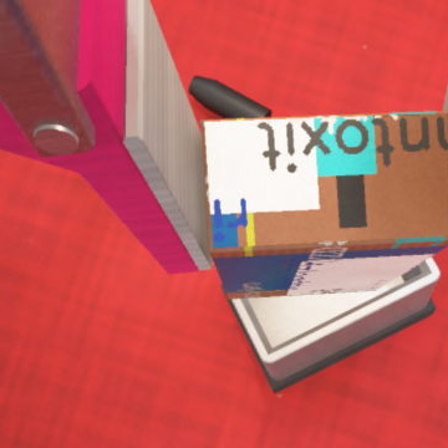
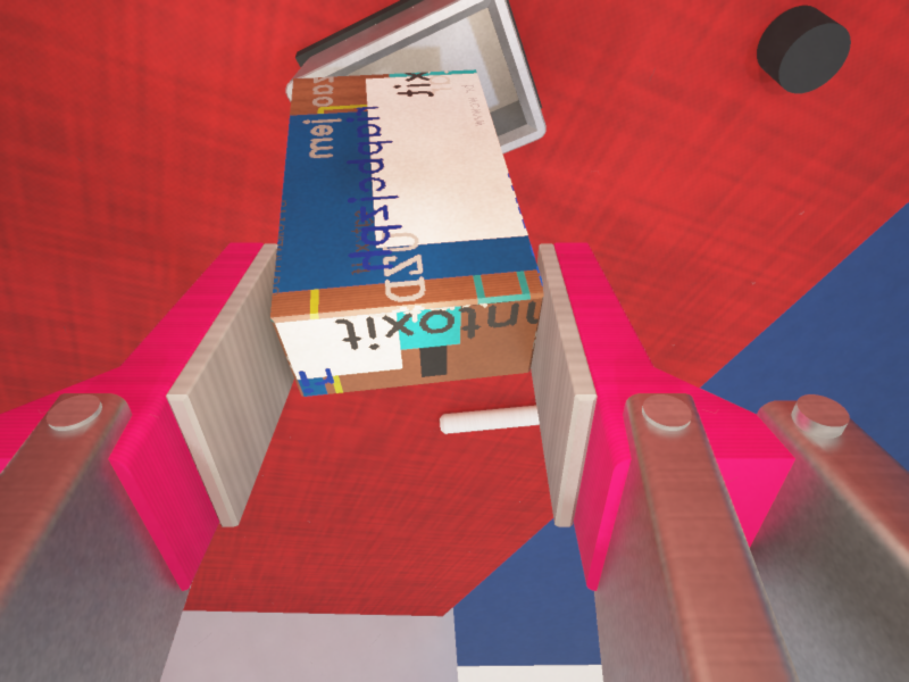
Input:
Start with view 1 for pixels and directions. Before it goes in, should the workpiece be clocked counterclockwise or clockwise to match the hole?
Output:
counterclockwise
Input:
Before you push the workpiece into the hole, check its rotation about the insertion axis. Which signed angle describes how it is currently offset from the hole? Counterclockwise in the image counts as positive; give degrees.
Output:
-23°
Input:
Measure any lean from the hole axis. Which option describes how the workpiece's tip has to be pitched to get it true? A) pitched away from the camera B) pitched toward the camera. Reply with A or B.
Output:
B
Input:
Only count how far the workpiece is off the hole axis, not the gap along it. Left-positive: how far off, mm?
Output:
6.7 mm
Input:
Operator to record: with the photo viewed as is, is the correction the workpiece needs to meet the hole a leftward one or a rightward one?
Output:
Rightward
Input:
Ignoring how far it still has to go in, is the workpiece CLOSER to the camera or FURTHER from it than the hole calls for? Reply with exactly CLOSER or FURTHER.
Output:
FURTHER
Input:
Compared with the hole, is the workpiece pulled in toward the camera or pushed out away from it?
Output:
Pushed out
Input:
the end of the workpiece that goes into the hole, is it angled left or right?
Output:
left
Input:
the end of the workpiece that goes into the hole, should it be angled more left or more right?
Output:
right
